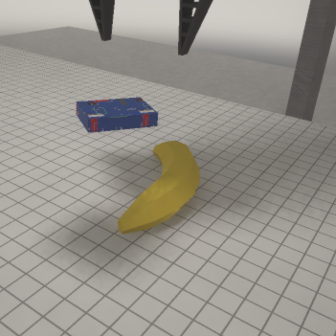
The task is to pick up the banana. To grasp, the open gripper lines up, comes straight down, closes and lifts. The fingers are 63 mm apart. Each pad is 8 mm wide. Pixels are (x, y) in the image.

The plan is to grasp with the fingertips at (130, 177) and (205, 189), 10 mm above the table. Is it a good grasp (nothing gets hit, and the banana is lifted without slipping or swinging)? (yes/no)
yes
